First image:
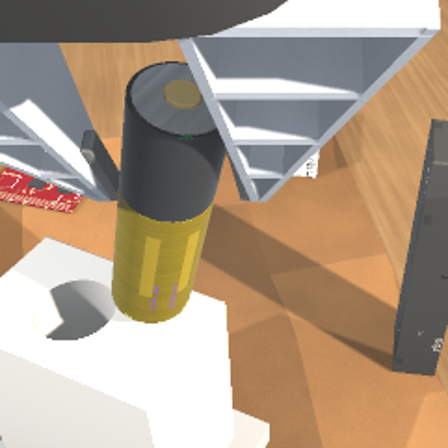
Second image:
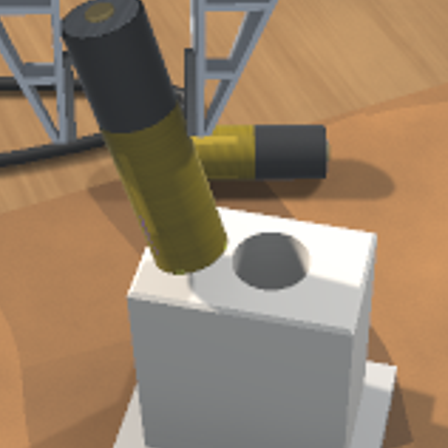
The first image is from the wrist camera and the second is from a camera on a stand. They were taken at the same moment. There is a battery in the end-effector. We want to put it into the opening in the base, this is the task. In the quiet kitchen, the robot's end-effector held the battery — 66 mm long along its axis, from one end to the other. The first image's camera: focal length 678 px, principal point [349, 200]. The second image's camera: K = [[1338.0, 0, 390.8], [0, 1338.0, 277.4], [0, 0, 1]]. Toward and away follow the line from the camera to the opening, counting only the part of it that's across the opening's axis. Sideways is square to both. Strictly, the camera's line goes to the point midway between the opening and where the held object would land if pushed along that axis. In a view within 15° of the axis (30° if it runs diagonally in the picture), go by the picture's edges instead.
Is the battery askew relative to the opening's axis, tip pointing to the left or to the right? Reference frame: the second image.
right
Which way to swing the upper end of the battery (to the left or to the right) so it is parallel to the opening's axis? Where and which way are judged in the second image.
right
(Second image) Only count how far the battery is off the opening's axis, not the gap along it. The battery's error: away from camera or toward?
Toward the camera.
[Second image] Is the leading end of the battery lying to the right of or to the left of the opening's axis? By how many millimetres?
19.2 mm left
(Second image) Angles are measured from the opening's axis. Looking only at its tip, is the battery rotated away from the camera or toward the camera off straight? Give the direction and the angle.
Toward the camera, 9.2°
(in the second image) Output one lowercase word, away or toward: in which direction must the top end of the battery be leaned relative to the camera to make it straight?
toward
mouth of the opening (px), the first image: [74, 309]
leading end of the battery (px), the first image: [151, 289]
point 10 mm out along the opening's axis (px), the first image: [66, 281]
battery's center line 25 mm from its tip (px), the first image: [161, 231]
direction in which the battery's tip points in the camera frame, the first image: [-0.30, 0.60, 0.75]
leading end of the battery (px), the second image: [191, 250]
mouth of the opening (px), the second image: [271, 260]
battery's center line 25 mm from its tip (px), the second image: [159, 167]
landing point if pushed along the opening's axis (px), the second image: [193, 271]
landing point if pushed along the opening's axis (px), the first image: [155, 310]
